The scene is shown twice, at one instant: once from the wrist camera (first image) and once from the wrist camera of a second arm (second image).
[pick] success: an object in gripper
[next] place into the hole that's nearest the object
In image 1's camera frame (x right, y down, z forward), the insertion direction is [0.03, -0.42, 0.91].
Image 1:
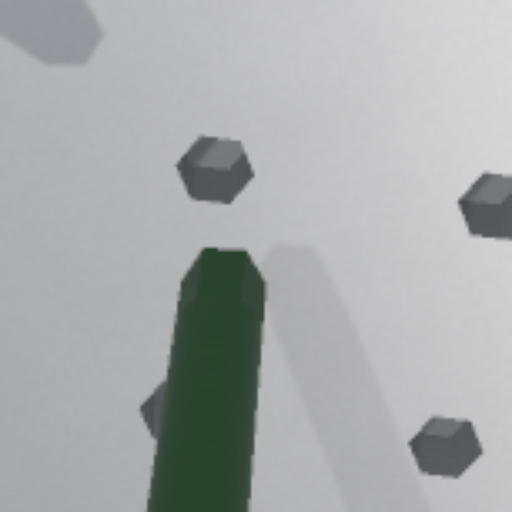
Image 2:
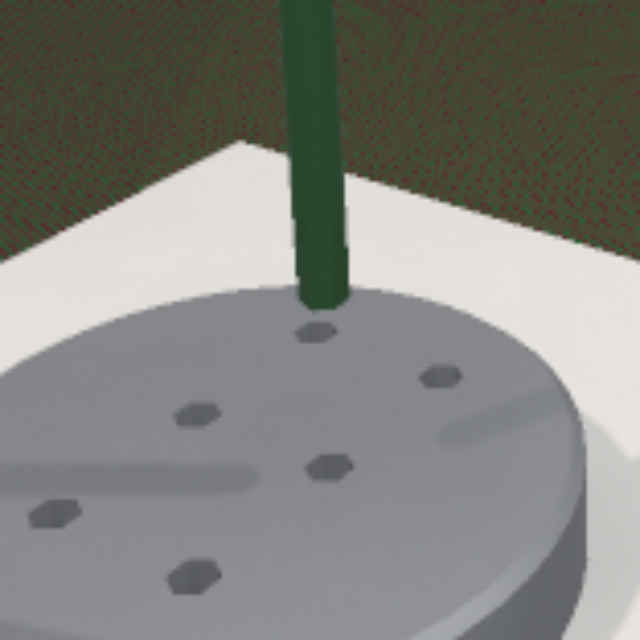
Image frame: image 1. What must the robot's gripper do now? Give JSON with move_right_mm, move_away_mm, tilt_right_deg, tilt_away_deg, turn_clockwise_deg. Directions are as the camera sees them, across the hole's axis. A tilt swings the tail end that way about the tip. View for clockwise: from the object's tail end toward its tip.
{"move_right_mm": -0.5, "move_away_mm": 2.5, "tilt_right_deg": 3, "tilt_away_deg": 0, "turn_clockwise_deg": 7}
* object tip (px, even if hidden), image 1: [224, 280]
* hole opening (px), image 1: [215, 170]
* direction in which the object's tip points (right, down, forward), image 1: [0.09, -0.41, 0.91]
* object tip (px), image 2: [324, 301]
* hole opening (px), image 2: [329, 467]
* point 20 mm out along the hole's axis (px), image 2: [316, 352]
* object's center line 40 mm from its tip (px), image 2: [307, 19]
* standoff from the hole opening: 29 mm
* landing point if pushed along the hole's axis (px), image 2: [342, 472]
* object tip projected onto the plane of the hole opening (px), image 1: [219, 145]
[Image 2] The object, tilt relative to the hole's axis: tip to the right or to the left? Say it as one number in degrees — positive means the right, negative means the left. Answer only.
-2
